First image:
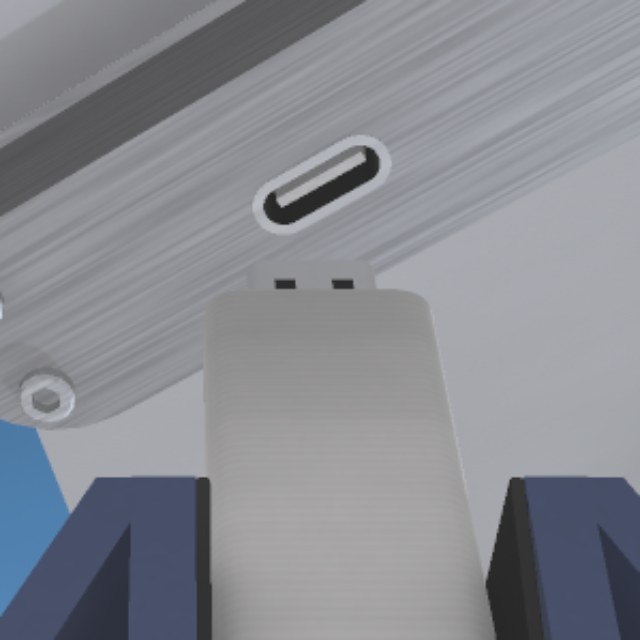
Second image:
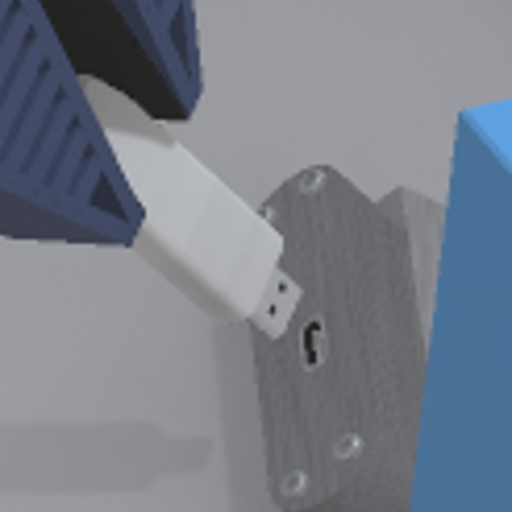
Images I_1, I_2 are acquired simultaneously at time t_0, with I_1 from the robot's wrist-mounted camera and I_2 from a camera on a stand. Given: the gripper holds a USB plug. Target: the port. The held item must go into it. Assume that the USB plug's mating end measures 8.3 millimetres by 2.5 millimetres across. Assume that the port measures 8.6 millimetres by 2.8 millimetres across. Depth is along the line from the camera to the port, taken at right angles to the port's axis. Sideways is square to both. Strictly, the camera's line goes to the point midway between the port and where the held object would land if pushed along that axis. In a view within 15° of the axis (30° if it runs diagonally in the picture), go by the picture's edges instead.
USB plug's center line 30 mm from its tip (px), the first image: (340, 564)
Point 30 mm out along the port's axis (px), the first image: (347, 433)
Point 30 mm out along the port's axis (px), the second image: (159, 211)
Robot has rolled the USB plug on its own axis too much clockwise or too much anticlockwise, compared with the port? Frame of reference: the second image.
clockwise
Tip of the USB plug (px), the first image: (310, 274)
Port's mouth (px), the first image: (321, 185)
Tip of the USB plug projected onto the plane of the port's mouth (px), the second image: (324, 346)
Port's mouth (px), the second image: (313, 343)
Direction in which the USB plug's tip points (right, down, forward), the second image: [0.65, 0.56, 0.52]
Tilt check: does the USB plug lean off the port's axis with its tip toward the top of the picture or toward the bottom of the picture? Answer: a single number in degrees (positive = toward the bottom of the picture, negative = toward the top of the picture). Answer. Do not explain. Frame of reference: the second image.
1.2
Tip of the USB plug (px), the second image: (287, 314)
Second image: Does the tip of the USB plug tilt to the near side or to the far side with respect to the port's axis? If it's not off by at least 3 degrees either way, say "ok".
ok
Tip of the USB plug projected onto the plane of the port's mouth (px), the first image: (305, 221)
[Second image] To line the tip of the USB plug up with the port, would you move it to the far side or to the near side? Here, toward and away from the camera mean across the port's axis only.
Far side
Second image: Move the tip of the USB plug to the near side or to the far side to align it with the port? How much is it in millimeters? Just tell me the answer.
Far side, 3 mm
